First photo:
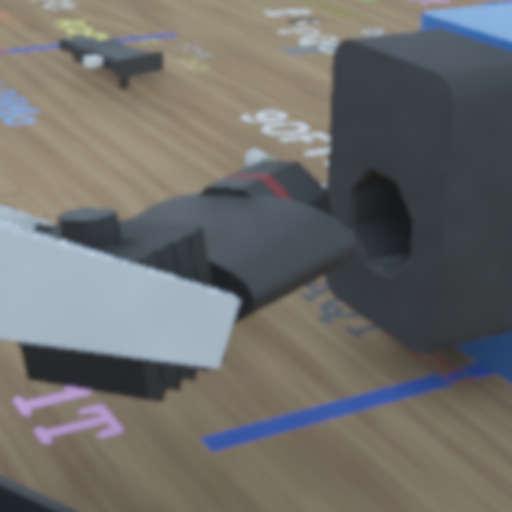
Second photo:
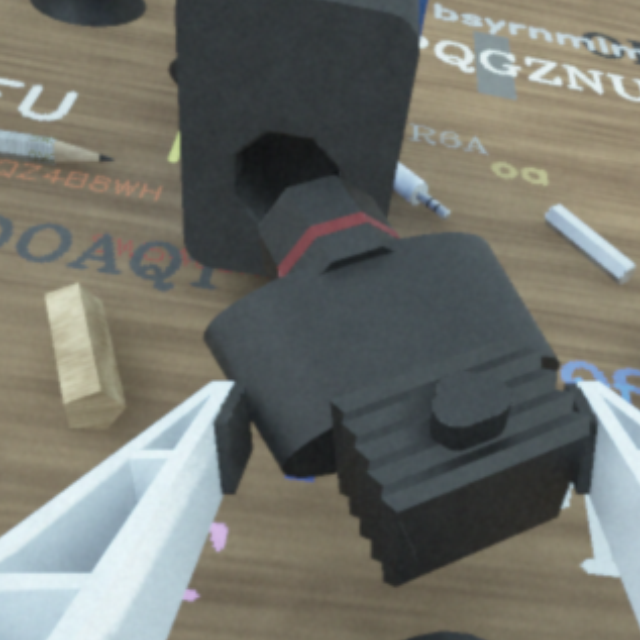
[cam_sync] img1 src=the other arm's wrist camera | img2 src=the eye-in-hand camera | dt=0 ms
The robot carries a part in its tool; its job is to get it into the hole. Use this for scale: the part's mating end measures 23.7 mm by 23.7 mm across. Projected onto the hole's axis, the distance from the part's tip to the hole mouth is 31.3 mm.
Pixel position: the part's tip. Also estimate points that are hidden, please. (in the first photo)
(289, 209)
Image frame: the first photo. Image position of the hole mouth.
(379, 223)
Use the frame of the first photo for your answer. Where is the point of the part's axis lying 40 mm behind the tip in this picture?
(180, 268)
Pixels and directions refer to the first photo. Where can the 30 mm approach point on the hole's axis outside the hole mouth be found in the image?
(275, 245)
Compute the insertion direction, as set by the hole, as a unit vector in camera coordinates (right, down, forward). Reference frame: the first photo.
[0.86, -0.19, 0.47]
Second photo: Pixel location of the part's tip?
(315, 228)
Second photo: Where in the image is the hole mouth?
(286, 185)
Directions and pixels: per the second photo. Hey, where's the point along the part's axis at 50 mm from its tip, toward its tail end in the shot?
(425, 411)
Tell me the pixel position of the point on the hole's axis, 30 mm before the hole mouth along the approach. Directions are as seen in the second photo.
(273, 265)
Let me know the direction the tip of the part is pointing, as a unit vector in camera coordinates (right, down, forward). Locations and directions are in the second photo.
[-0.43, -0.75, 0.50]
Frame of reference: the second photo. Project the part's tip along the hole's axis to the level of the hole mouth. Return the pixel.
(325, 145)
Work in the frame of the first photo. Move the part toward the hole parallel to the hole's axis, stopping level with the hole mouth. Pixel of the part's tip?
(401, 188)
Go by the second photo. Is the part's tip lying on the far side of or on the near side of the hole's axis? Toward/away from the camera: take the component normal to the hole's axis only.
Near side
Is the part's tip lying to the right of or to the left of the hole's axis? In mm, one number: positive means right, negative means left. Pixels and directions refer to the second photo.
7.3
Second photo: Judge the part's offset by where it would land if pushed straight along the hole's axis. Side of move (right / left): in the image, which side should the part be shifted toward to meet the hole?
Left
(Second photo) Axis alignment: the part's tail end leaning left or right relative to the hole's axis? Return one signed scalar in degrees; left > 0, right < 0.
-26
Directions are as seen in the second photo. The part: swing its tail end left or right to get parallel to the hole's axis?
Left
